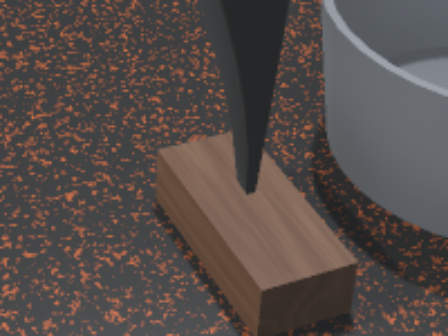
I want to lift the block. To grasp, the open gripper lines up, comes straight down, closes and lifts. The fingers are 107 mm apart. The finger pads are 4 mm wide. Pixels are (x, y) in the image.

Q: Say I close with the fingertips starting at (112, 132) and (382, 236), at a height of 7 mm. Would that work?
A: No
